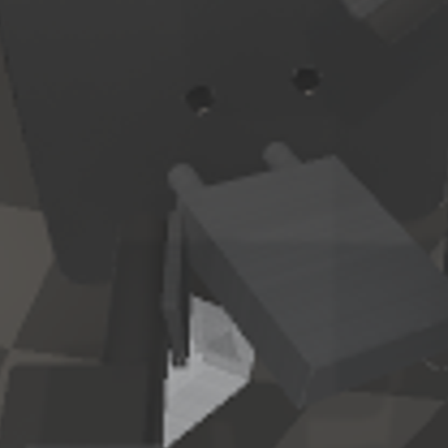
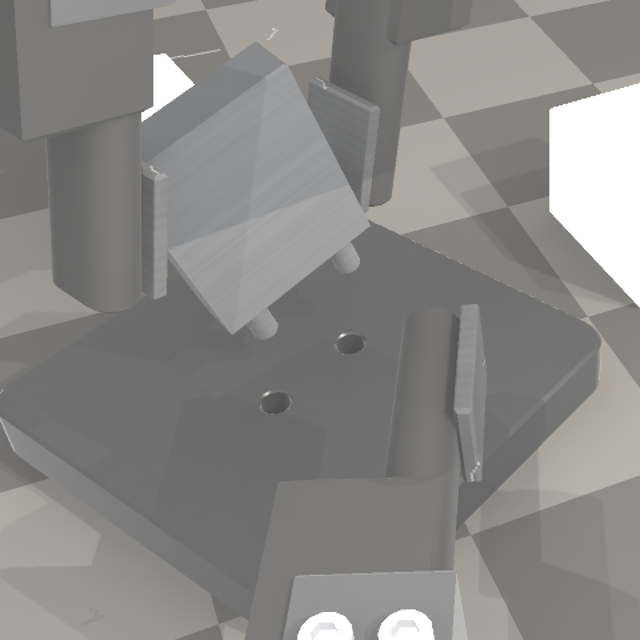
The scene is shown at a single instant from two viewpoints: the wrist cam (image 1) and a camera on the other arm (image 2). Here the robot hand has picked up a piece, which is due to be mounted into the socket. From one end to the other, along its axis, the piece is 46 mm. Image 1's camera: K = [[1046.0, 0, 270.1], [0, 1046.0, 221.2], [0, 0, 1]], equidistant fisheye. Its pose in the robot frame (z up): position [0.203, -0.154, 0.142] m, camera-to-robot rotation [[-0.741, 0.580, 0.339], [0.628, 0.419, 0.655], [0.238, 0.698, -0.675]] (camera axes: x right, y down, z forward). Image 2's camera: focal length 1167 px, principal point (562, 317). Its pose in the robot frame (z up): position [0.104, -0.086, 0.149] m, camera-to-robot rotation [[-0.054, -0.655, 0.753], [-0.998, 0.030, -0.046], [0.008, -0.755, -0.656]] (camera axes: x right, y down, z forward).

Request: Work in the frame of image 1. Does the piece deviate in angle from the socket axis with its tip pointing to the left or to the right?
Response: left
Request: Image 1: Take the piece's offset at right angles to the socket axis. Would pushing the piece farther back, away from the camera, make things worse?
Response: Yes
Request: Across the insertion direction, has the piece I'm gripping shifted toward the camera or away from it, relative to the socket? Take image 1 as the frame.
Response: It has shifted away from the camera.
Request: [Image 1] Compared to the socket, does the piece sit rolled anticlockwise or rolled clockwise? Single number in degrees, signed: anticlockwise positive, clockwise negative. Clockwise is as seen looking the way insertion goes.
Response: -14
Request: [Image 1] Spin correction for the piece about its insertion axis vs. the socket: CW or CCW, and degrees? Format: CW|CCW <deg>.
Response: CCW 14
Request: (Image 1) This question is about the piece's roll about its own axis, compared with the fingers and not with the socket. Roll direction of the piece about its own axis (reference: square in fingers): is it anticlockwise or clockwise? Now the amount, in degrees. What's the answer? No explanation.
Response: clockwise, 15 degrees
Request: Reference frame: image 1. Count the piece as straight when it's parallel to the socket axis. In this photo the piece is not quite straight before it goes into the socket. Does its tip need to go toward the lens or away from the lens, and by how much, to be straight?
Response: Away from the lens, 6°
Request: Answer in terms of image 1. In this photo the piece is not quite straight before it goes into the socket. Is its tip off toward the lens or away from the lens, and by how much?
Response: Toward the lens, 6°
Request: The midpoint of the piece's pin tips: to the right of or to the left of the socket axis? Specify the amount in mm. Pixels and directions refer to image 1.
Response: left, 8 mm
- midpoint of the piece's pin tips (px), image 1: (226, 160)
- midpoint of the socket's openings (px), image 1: (253, 90)
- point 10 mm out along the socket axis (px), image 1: (267, 128)
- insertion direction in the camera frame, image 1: [-0.24, -0.70, 0.67]
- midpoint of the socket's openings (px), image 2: (313, 371)
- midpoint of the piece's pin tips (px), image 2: (308, 298)
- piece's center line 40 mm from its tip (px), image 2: (207, 137)
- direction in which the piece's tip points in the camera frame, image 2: [0.20, 0.57, 0.80]
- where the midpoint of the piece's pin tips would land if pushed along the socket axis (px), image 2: (315, 335)
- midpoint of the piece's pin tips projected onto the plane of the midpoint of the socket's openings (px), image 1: (215, 126)
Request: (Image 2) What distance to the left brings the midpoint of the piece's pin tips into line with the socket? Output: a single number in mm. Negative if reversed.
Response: 1
